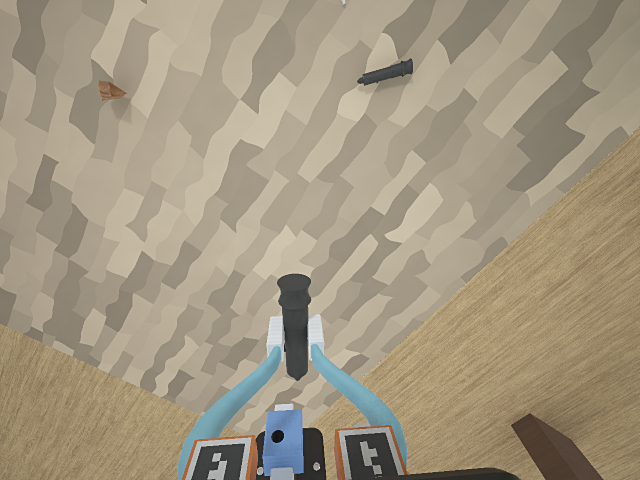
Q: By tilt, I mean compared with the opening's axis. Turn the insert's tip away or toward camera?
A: toward

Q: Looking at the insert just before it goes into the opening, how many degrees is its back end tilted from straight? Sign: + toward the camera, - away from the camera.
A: +2°

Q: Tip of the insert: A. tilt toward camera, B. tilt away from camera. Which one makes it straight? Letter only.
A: A

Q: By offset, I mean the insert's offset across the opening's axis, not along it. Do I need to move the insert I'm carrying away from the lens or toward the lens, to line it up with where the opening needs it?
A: I need to move it toward the lens.

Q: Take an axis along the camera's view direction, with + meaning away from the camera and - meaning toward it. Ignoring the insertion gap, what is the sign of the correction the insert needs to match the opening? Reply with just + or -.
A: -

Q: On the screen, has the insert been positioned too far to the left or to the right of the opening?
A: It has been positioned too far to the right.

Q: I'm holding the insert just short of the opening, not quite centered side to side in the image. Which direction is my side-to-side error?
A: Rightward.

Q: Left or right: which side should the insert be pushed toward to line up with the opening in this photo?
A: left
